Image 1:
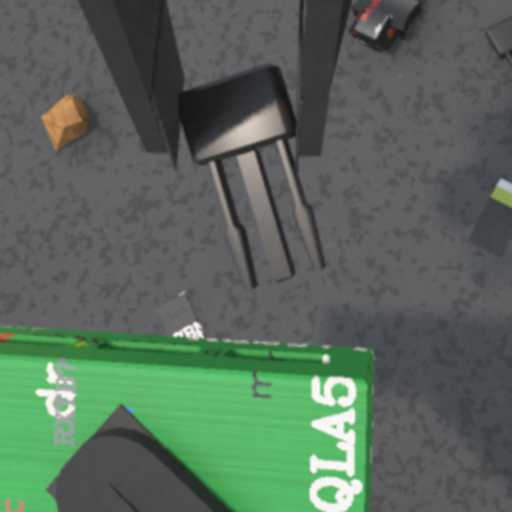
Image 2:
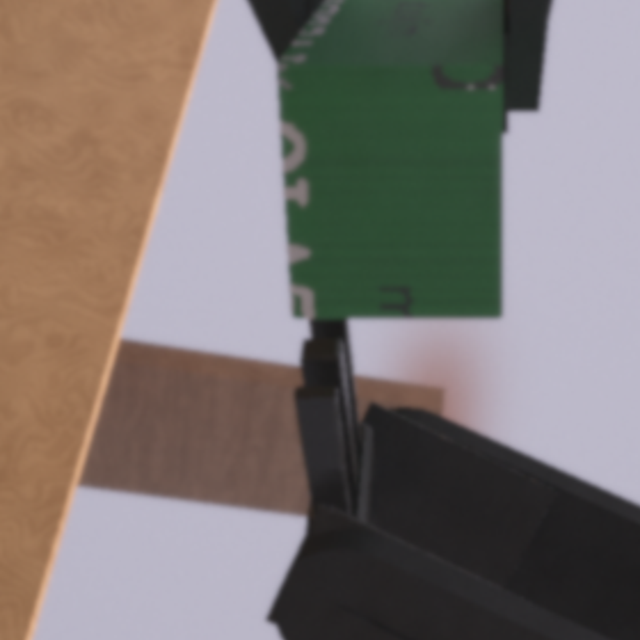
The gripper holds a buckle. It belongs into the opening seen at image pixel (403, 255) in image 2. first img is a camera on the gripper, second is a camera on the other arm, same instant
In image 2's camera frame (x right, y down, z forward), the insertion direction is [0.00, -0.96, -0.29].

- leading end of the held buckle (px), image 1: (285, 278)
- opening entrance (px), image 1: (278, 355)
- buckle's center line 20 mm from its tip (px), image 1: (257, 184)
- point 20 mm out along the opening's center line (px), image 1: (280, 250)
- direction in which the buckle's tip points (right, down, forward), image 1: [0.29, 0.95, -0.07]
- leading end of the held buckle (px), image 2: (321, 346)
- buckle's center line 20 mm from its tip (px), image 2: (334, 448)
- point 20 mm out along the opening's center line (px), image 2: (407, 399)
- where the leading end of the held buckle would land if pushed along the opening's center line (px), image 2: (316, 253)
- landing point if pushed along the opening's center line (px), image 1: (284, 342)
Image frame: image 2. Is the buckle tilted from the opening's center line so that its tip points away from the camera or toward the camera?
toward
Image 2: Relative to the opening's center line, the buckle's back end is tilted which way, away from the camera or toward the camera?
away
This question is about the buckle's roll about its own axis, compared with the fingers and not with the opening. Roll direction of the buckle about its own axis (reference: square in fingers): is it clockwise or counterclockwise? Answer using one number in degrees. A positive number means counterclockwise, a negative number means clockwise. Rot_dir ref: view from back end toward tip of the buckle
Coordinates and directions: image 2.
-11
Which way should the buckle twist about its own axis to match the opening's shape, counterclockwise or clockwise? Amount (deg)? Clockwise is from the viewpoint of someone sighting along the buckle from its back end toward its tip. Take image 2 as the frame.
2 deg counterclockwise
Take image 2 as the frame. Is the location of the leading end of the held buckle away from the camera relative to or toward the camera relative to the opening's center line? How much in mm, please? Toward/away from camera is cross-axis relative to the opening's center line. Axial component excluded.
2 mm away
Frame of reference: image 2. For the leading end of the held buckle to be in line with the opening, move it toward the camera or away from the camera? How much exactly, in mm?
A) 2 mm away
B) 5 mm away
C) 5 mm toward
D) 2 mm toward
D
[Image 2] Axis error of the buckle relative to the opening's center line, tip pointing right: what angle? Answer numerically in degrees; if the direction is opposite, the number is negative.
-2
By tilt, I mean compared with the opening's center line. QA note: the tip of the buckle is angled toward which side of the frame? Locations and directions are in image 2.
Left
